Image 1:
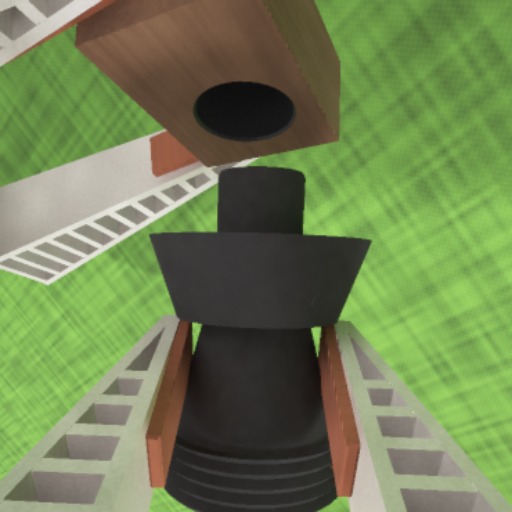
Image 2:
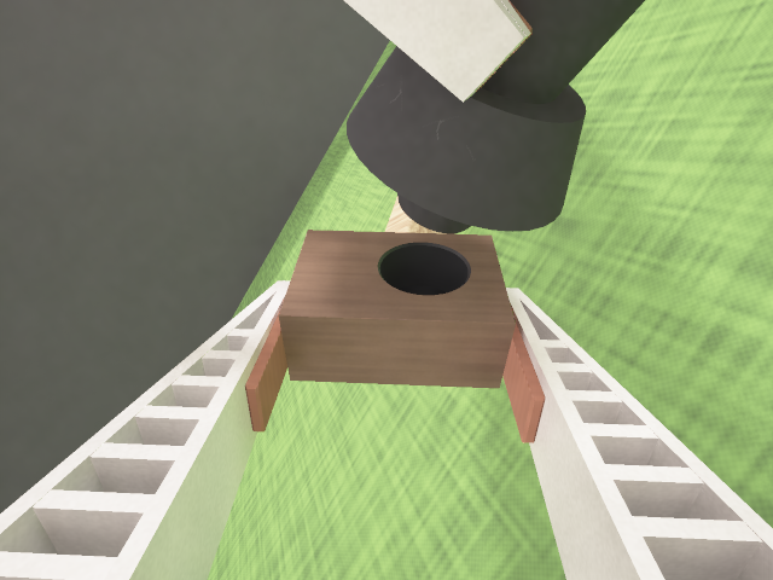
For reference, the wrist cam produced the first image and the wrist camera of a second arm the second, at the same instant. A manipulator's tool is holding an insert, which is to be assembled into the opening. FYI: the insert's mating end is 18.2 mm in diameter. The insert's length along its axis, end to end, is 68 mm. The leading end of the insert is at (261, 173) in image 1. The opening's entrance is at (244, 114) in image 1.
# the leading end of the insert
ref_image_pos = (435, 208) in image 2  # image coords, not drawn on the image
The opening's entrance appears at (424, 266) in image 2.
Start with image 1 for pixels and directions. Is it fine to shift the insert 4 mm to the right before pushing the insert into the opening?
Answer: Not yet. That move goes the wrong way. Tilt the insert's rear end 17° nearer to the camera, pivoting on its tip. Move the insert 4 mm to the left. Then push it straight in.
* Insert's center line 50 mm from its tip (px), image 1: (253, 406)
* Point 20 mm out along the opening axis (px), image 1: (240, 204)
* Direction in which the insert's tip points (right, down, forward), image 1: [0.03, -0.99, -0.16]
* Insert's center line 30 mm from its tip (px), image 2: (495, 72)
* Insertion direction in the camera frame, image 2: [-0.01, 0.78, 0.63]
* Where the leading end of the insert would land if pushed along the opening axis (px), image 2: (430, 257)
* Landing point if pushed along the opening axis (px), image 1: (264, 114)
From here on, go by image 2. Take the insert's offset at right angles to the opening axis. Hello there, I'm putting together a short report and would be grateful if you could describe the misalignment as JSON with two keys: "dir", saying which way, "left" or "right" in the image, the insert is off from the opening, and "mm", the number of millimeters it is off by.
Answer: {"dir": "right", "mm": 1}
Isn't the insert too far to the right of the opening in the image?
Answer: Yes
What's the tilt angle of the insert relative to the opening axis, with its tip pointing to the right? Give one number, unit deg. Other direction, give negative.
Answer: -16
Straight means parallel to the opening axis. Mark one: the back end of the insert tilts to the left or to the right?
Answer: right
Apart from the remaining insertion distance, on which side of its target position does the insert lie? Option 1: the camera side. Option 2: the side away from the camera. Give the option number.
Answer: 2
